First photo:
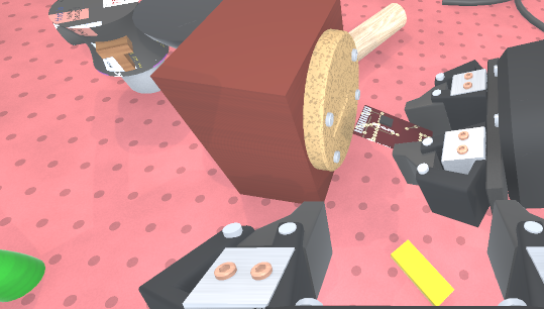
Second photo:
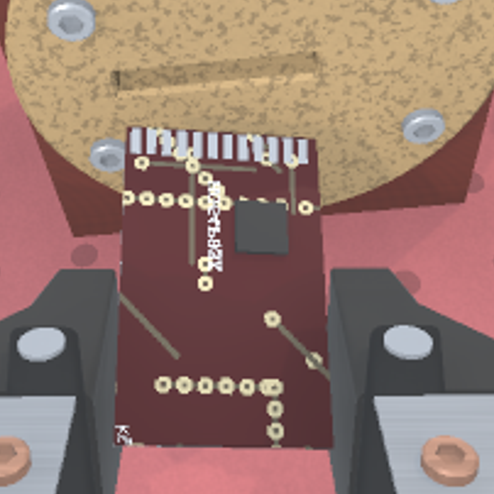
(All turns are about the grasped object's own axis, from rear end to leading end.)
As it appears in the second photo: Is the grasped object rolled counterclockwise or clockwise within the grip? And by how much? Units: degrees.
clockwise, 10 degrees
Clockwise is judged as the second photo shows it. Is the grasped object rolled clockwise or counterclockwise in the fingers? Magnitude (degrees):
clockwise, 10 degrees
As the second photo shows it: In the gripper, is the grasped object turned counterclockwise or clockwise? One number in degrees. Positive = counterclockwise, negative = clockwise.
-10
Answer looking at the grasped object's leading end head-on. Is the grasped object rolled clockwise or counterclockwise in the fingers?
counterclockwise
